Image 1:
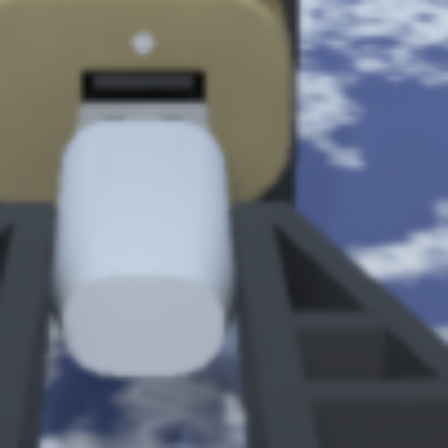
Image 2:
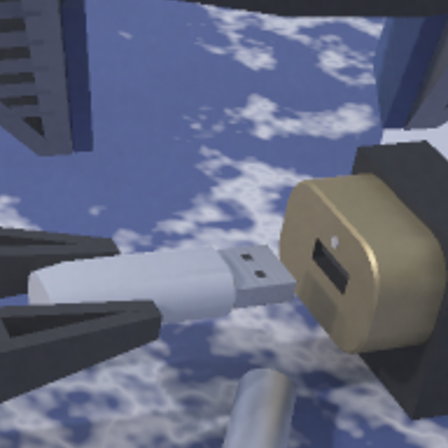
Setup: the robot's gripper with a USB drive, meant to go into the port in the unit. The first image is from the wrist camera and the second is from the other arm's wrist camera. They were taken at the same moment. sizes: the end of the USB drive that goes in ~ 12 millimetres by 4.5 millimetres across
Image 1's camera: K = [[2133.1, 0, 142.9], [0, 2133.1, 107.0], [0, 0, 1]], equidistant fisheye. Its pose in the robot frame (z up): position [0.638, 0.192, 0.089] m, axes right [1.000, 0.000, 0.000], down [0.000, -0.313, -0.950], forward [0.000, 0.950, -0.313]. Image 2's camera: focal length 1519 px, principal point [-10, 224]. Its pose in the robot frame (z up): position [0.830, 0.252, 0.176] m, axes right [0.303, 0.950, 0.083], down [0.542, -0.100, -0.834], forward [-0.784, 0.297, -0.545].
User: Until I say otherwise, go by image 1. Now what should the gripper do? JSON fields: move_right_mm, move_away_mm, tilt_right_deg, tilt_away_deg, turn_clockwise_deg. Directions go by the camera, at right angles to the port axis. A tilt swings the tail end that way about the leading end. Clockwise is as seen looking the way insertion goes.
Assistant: {"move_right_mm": 0.0, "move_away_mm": 0.0, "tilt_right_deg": 0, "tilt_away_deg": 0, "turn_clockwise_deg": 0}
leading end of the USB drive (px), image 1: [143, 126]
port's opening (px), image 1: [143, 92]
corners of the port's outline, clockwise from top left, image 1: [80, 69], [205, 69], [205, 115], [81, 115]
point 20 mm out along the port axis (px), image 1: [143, 161]
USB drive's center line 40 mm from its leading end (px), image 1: [143, 295]
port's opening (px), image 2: [330, 266]
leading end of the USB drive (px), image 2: [280, 272]
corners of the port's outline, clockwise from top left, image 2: [316, 236], [349, 274], [343, 296], [311, 258]
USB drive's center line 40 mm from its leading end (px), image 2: [70, 298]
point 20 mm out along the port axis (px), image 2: [230, 278]
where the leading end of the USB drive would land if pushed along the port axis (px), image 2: [330, 266]
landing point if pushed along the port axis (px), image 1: [143, 92]
